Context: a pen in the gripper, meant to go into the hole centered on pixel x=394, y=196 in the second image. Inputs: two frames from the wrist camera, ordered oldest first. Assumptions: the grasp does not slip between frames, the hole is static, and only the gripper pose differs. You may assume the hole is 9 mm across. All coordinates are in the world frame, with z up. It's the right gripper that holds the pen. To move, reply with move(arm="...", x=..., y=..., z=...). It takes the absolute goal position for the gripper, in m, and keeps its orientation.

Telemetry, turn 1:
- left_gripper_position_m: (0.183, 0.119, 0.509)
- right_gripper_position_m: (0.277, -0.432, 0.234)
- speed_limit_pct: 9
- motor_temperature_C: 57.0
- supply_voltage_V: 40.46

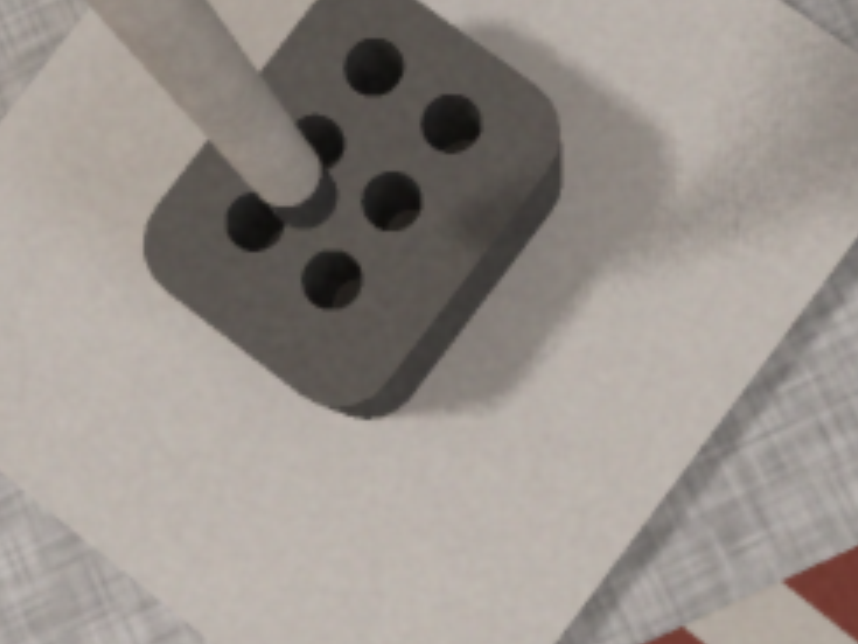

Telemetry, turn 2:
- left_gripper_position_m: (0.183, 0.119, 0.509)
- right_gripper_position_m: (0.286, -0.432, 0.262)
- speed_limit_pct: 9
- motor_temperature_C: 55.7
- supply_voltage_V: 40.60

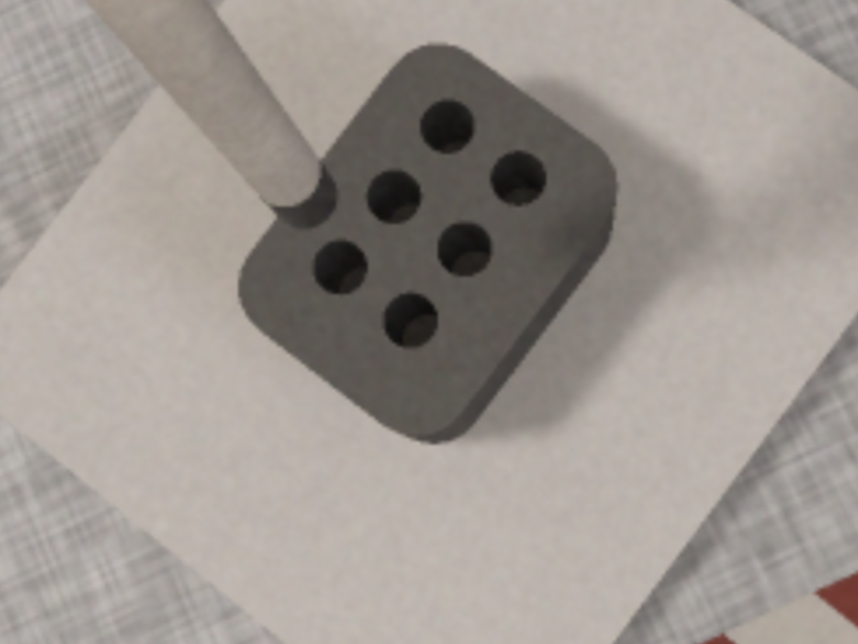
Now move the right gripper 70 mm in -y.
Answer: move(arm="right", x=0.286, y=-0.502, z=0.262)

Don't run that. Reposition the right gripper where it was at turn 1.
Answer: move(arm="right", x=0.277, y=-0.432, z=0.234)
